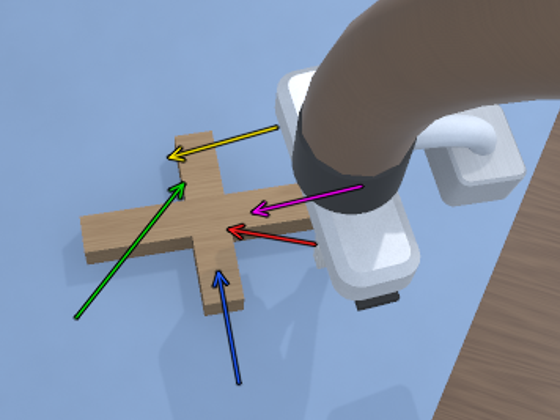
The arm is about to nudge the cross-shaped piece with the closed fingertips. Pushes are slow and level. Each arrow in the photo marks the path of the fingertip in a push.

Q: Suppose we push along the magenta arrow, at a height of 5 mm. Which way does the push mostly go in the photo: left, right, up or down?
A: left

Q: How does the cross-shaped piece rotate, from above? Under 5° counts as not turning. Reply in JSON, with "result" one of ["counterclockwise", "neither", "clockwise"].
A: {"result": "neither"}
